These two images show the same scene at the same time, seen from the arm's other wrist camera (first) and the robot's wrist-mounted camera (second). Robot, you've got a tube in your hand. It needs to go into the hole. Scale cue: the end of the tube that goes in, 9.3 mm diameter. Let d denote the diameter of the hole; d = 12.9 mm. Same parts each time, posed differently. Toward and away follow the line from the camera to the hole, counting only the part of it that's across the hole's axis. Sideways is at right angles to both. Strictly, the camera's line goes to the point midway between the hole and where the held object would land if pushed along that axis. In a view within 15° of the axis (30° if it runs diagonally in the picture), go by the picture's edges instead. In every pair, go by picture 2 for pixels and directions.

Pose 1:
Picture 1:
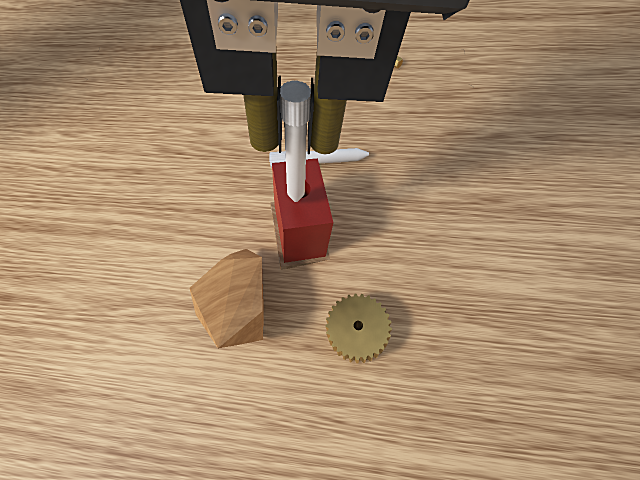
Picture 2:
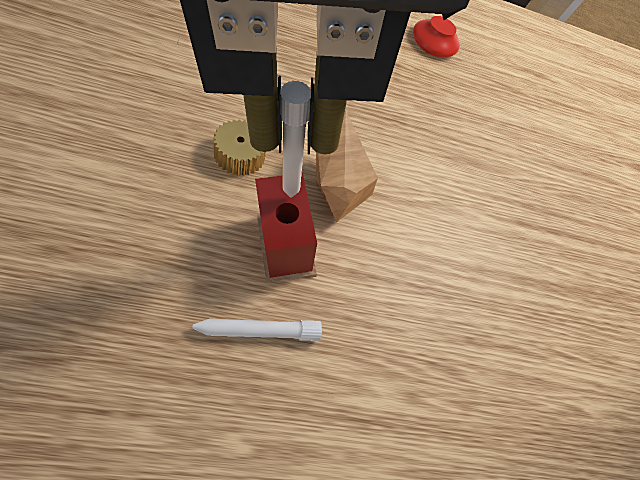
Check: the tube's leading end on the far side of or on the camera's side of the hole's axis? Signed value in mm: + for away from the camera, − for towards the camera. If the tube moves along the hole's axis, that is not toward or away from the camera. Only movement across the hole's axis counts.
9.5
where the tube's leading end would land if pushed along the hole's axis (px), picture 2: [290, 198]

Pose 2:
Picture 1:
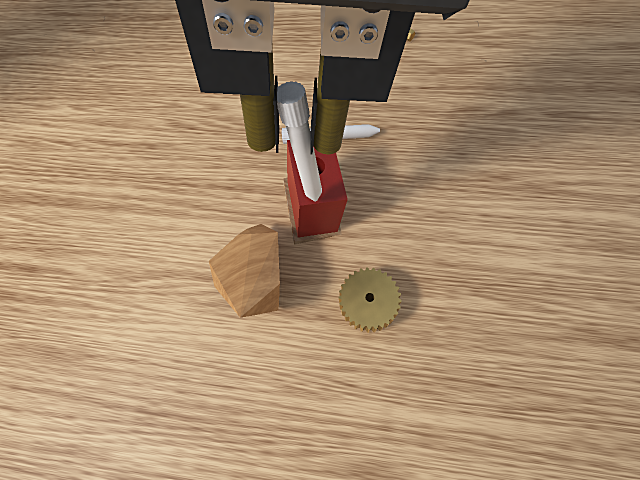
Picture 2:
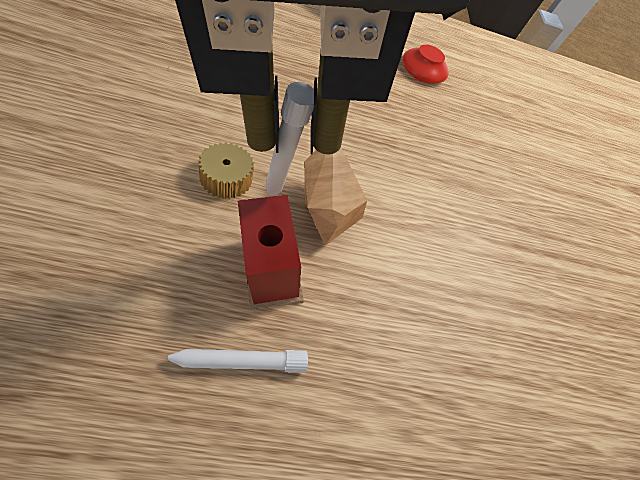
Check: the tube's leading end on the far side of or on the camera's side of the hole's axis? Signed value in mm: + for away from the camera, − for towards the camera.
23.7
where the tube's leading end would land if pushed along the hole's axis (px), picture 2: [271, 197]

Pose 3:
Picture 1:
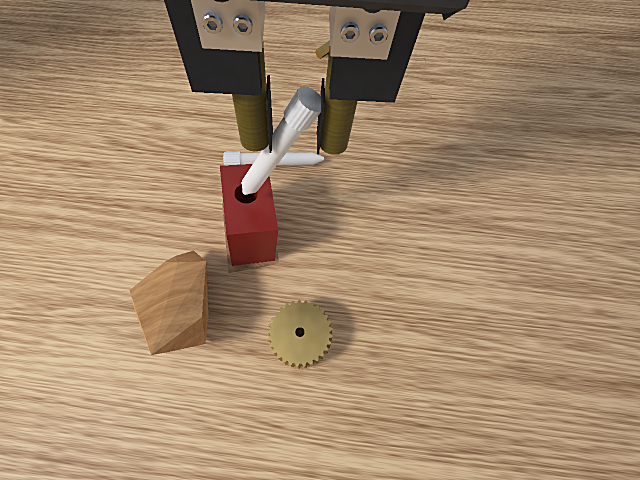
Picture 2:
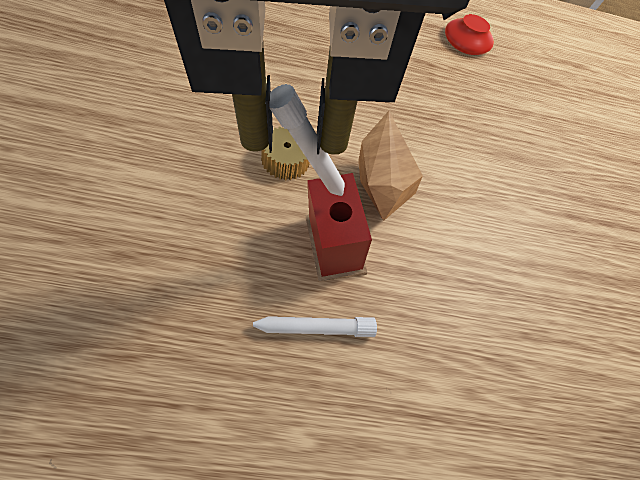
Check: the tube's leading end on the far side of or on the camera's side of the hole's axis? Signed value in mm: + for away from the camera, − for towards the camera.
5.5
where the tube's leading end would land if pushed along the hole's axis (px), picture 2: [340, 203]

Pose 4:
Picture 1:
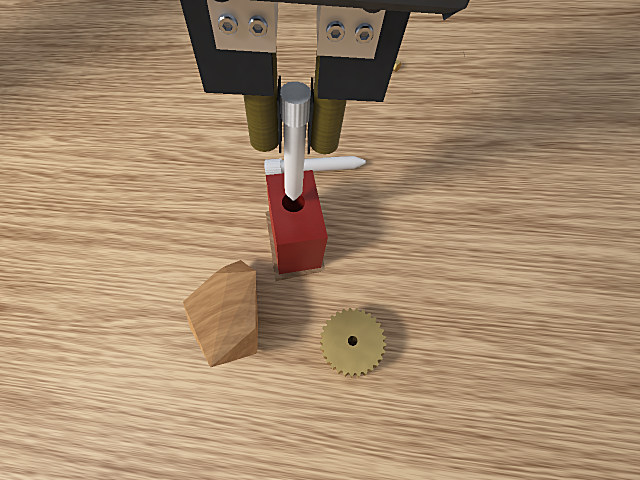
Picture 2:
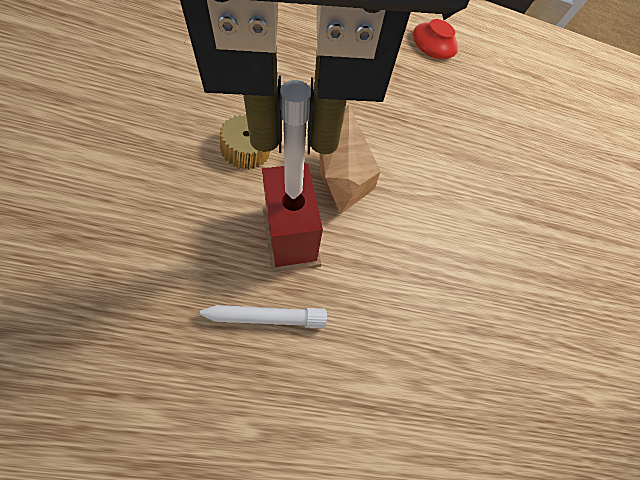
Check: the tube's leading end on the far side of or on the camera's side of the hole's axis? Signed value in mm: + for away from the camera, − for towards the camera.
0.0
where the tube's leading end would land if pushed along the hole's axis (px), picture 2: [293, 200]

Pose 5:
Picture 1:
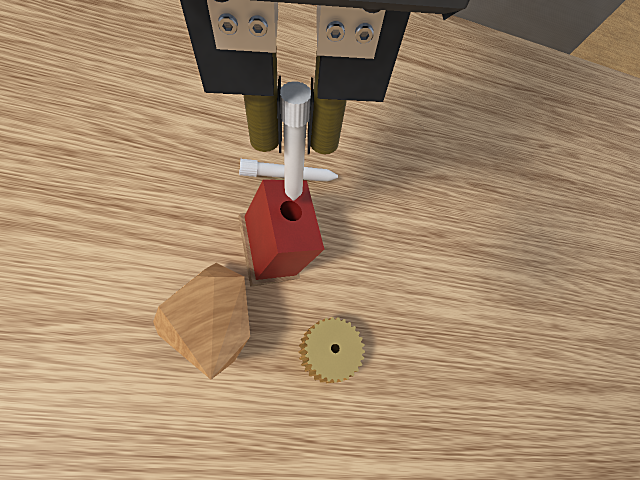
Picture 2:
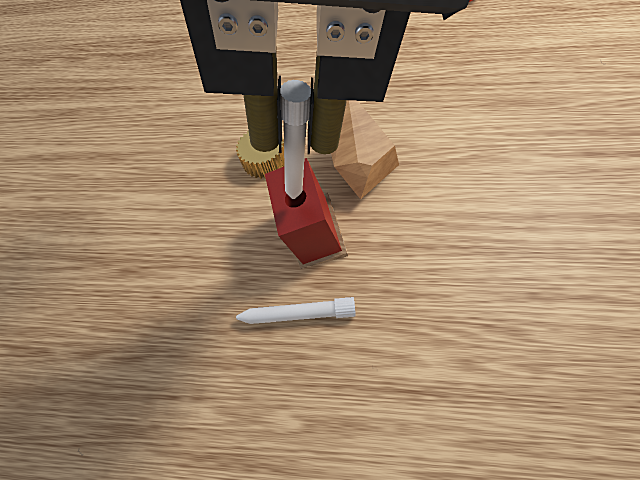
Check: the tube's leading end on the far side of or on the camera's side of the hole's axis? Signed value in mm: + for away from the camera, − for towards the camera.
-4.0
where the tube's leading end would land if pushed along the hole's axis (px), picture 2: [297, 203]

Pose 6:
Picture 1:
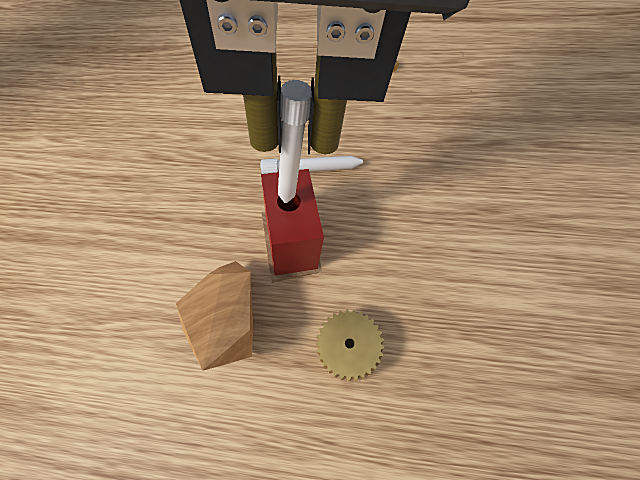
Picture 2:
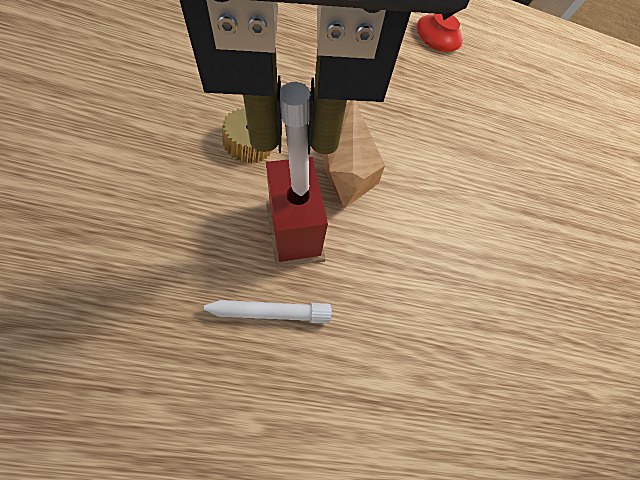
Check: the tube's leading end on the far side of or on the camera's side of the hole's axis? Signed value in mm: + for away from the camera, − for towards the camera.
0.3
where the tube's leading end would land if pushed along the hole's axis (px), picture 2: [300, 194]
